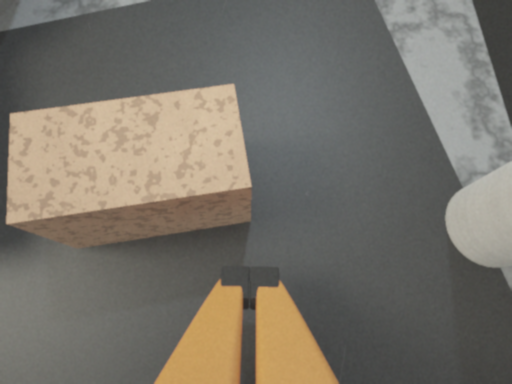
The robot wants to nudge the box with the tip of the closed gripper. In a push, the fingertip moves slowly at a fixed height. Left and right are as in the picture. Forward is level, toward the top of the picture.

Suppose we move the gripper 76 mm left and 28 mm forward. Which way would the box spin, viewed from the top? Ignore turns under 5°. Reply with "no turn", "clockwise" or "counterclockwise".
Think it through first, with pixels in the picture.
The push goes from (250, 272) to (69, 203).
In the picture, it goes mostly left.
The center of mass is at (147, 174). Projected to the push's height, it's at (143, 170).
The push's line passes below the center of mass.
Pushing left, below the center of mass, turns it clockwise.
Answer: clockwise
